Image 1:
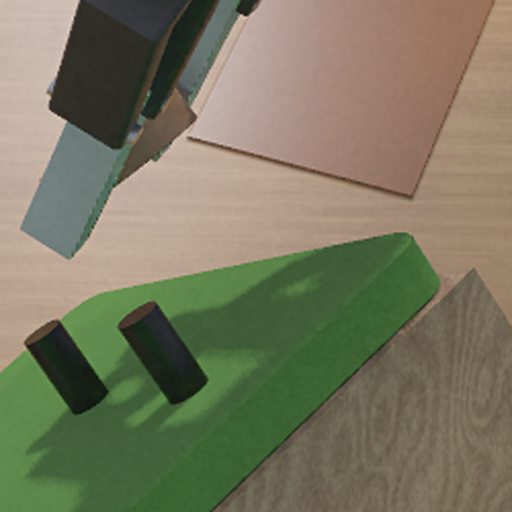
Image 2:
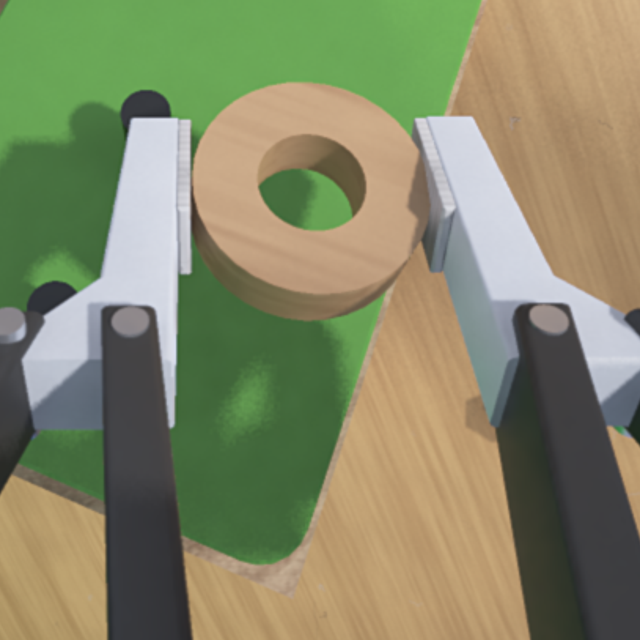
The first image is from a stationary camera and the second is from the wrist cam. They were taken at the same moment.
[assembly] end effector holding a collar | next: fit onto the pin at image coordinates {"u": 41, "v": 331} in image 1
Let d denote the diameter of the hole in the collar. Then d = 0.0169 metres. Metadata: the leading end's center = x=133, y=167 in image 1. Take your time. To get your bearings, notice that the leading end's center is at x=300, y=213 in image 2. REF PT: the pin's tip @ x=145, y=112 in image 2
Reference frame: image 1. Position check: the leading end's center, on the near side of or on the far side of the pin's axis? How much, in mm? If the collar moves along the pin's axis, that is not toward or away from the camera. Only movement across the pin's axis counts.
far side, 4.0 mm
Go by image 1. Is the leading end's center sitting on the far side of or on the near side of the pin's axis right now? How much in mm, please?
far side, 4.0 mm
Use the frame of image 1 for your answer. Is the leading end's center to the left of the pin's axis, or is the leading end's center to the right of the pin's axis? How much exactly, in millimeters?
right, 38.1 mm
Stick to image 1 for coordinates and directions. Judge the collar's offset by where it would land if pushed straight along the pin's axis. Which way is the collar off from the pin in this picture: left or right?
right
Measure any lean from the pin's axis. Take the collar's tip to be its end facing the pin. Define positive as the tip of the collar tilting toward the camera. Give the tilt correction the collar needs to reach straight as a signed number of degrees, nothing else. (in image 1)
-8
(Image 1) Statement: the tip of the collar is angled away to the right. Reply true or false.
true
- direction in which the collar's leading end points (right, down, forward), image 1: [0.62, 0.78, 0.08]
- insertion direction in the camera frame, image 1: [0.57, 0.80, 0.22]
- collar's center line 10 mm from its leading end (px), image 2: x=310, y=184
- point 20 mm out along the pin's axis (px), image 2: x=139, y=63
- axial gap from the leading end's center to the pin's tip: 18.8 mm
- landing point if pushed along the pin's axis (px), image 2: x=290, y=247
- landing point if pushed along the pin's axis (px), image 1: x=178, y=234
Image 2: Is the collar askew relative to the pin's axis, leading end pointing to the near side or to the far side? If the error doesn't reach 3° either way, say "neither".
near side
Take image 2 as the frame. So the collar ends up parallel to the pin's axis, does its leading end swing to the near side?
no
